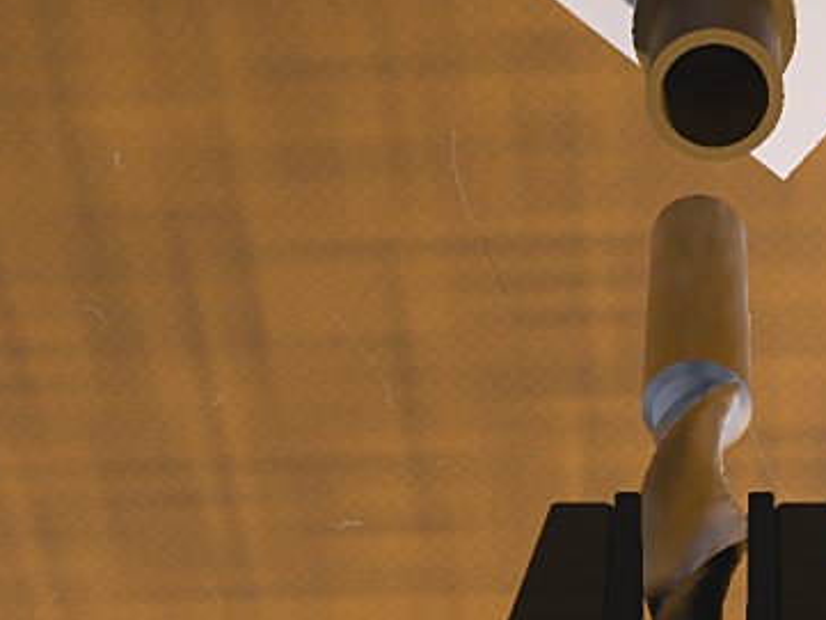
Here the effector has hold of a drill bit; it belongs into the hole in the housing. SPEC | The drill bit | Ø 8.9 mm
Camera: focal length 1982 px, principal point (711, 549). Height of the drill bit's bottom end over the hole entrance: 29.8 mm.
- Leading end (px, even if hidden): (698, 234)
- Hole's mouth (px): (714, 96)
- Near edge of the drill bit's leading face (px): (698, 199)
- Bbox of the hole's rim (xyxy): [660, 43, 769, 147]
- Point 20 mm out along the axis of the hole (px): (714, 174)
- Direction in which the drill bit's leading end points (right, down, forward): [0.00, -0.57, 0.82]
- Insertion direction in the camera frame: [0.00, -0.57, 0.82]
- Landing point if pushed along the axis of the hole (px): (700, 111)
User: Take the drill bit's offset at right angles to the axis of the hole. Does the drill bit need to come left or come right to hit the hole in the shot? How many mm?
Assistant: Right, 1.5 mm
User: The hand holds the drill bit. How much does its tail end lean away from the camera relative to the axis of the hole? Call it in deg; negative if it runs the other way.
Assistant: 0
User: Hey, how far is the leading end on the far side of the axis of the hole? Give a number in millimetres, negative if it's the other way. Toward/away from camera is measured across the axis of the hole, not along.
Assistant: 1.7
